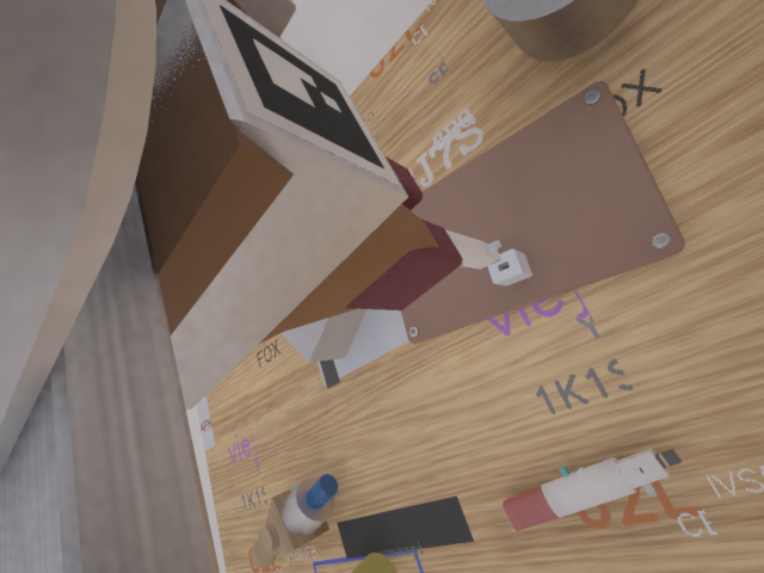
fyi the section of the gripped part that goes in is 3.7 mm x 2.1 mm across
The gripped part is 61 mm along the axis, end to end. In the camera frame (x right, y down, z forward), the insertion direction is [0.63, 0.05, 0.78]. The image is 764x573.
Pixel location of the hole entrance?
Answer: (503, 266)
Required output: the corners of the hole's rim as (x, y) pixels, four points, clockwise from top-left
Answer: (497, 265), (507, 261), (509, 267), (499, 271)
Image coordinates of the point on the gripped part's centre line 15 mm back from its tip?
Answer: (473, 254)
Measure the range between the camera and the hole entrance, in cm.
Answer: 14.8 cm
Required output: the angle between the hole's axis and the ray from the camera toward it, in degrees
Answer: 22
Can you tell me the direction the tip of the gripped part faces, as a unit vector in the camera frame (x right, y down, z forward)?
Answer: [0.67, 0.03, 0.74]
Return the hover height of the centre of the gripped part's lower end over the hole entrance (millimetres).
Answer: 16.6
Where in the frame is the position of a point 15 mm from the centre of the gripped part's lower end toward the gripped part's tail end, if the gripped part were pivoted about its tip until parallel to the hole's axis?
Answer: (475, 253)
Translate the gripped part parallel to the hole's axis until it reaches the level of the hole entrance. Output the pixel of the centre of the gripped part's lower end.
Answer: (512, 265)
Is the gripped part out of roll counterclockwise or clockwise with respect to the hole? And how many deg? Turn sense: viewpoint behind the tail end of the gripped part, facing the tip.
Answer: Can't tell exactly from this view: probably between 9 degrees clockwise and 20 degrees counterclockwise. A closer look or another angle would help.
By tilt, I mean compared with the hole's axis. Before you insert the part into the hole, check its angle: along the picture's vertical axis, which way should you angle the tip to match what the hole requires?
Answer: Down
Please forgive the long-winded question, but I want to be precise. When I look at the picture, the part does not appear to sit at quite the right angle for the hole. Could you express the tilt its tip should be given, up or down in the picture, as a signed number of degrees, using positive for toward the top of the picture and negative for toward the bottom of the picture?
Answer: -2°
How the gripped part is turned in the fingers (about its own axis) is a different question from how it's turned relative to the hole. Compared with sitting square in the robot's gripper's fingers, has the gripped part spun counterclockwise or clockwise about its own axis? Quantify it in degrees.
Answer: Unclear from this view: somewhere between 36 degrees clockwise and 6 degrees clockwise. A closer look or another angle would help.
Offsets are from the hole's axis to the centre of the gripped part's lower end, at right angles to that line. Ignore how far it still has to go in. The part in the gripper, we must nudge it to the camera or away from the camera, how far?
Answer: Away from the camera, 3.1 mm.
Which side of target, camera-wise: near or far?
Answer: Near.
